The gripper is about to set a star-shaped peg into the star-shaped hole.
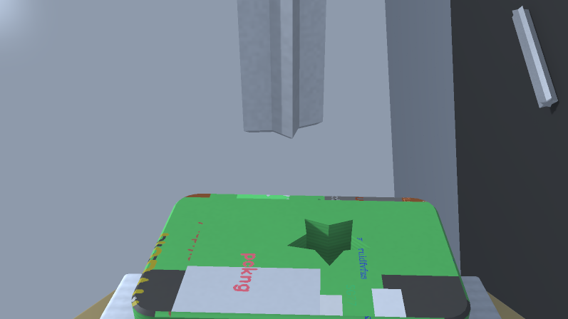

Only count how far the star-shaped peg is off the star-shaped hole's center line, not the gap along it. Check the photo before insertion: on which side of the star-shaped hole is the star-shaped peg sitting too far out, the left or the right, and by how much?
The left, 6.4 mm
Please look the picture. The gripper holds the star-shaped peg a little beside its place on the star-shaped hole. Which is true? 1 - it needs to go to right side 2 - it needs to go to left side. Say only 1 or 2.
1
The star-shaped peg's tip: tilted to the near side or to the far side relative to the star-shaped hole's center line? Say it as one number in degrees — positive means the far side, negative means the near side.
0.5
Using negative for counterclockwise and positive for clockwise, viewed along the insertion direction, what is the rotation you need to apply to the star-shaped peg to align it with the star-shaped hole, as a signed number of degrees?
+19.4°
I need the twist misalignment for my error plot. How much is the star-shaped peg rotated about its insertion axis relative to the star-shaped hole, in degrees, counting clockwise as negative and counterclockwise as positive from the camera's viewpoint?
19.4°
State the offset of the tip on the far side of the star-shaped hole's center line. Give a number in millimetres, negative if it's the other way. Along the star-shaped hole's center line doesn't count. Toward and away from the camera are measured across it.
-4.4
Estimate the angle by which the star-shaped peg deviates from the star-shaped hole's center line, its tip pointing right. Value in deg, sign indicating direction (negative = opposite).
-0.2
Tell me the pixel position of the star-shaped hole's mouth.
(329,238)
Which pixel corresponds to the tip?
(280,124)
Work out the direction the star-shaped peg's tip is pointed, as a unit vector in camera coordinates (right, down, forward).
[-0.01, 0.87, 0.49]
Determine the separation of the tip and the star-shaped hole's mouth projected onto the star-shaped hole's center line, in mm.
19.5 mm
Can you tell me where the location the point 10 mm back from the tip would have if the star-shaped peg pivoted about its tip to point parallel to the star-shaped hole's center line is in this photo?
(279,39)
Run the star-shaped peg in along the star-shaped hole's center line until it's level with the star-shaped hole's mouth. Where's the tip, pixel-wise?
(282,257)
